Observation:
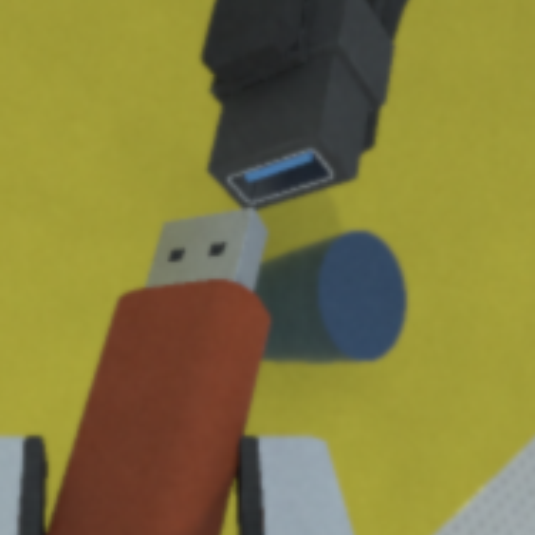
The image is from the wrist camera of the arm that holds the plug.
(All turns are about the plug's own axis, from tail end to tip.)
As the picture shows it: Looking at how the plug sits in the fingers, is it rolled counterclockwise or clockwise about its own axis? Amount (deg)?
Counterclockwise, 29°
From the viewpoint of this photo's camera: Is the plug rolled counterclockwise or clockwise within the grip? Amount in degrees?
Counterclockwise, 29°
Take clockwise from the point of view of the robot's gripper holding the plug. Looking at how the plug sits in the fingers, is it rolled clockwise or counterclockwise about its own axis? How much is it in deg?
Counterclockwise, 29°
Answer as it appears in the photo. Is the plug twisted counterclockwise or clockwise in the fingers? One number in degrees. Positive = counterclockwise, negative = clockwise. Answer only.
29
